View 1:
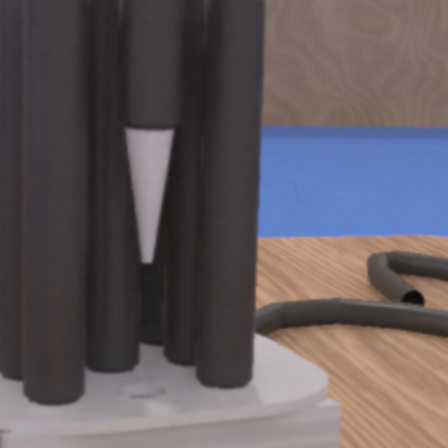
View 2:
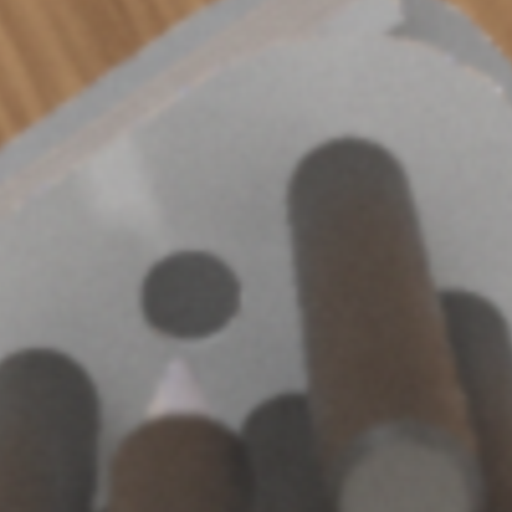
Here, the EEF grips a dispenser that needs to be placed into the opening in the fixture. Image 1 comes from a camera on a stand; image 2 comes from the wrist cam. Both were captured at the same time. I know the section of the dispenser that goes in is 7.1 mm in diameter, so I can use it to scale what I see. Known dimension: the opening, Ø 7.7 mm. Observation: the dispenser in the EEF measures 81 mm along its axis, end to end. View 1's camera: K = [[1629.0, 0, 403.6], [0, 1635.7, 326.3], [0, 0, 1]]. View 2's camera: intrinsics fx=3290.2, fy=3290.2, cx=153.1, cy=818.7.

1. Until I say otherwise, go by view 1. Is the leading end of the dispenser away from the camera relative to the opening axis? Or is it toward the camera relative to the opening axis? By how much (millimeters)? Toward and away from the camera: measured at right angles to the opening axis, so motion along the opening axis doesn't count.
2 mm toward
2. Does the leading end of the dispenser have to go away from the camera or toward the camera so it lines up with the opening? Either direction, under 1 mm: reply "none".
Away
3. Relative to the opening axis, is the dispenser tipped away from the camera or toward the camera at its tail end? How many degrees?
0°
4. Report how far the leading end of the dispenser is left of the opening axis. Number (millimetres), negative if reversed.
0
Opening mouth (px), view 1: (141, 390)
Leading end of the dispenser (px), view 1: (146, 261)
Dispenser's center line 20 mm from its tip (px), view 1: (149, 129)
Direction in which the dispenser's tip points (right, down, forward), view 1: [-0.06, 0.97, 0.24]
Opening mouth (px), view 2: (190, 299)
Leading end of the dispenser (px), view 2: (179, 368)
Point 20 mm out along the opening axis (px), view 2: (193, 390)
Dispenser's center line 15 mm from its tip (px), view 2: (181, 445)
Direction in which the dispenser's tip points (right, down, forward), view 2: [0.00, -0.45, 0.89]
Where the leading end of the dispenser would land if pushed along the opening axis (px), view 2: (177, 274)
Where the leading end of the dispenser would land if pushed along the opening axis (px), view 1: (144, 394)
